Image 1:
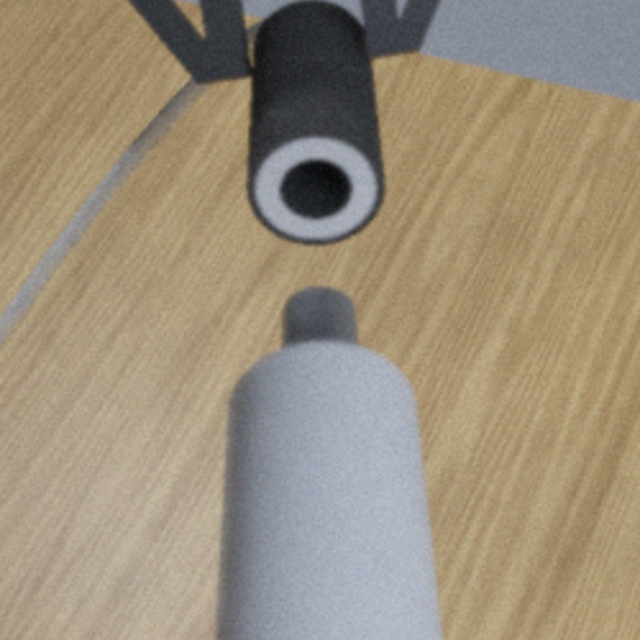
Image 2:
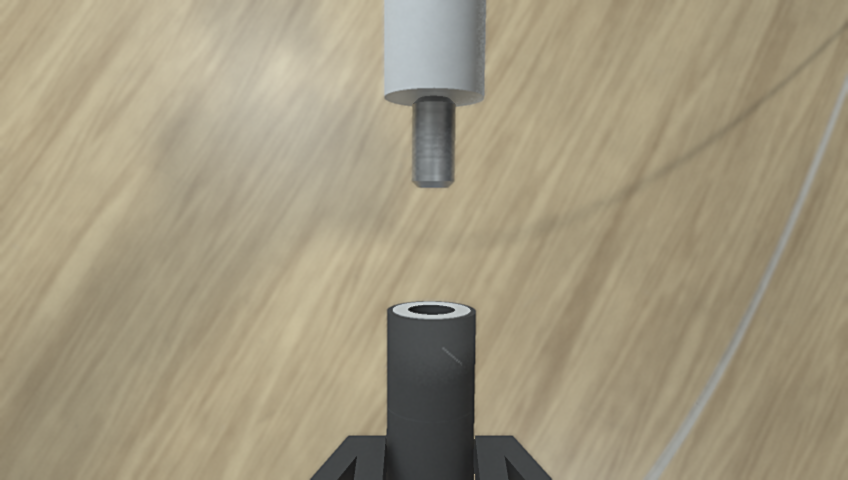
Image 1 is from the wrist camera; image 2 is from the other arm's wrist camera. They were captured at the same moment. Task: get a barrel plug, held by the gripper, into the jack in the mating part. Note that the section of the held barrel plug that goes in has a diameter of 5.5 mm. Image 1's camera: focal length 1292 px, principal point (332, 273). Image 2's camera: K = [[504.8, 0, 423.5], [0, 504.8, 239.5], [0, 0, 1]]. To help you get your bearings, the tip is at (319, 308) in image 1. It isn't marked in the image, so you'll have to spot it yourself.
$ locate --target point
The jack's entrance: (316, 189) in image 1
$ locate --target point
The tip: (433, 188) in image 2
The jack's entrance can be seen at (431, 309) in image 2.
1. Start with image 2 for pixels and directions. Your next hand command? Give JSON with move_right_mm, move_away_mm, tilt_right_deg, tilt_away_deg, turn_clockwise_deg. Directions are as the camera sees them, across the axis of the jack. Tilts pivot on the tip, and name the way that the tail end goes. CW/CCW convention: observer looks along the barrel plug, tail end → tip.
{"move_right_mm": 0.0, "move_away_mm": -0.1, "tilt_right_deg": 0, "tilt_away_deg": 0, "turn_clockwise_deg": 0}
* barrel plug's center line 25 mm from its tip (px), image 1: (326, 581)
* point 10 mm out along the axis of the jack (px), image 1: (318, 262)
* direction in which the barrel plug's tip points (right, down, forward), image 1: [-0.03, -0.61, 0.79]
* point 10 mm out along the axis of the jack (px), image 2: (432, 231)
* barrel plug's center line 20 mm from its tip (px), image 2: (434, 23)
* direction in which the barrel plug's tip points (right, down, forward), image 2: [-0.01, 1.00, 0.08]
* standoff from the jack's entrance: 15.4 mm
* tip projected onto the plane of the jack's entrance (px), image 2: (431, 309)
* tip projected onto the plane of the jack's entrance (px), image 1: (315, 191)
